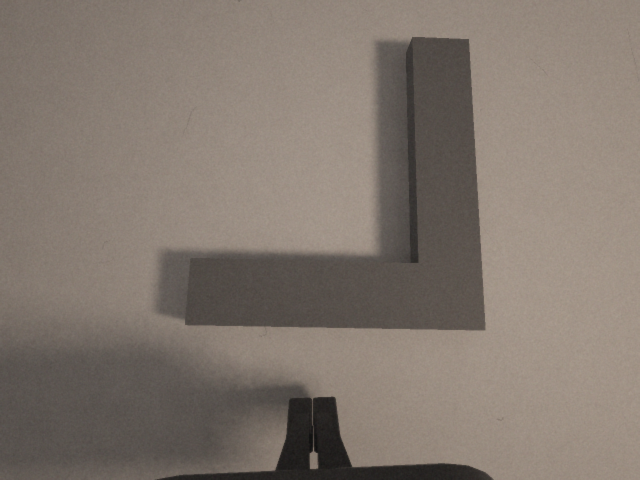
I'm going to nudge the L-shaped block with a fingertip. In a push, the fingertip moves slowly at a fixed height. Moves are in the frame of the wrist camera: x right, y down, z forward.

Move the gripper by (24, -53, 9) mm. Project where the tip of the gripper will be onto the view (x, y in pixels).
(367, 274)

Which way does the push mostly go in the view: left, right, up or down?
up

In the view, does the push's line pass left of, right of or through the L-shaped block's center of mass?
Through it

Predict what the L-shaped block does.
It slides along with almost no turn.

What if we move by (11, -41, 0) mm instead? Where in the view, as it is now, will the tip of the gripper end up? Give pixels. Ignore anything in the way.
(339, 305)

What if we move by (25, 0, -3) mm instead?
(375, 409)

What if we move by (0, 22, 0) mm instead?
(312, 457)
